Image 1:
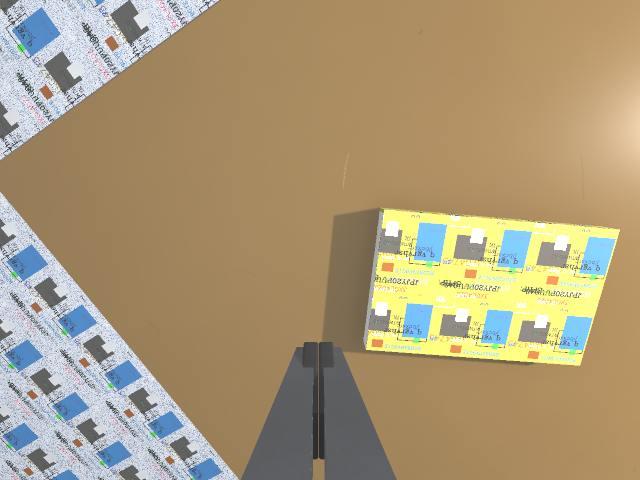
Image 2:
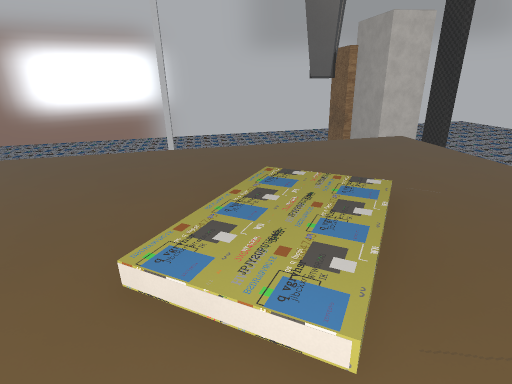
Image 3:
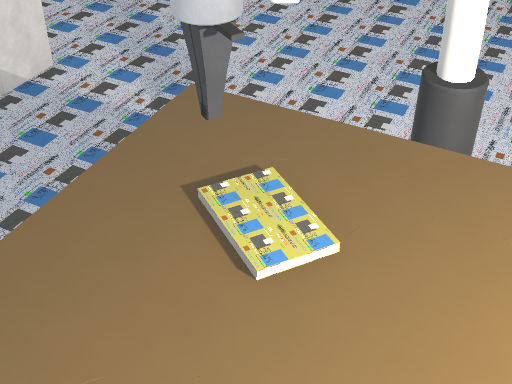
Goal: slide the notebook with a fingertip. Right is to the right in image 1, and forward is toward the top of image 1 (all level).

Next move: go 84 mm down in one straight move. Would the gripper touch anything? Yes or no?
Yes
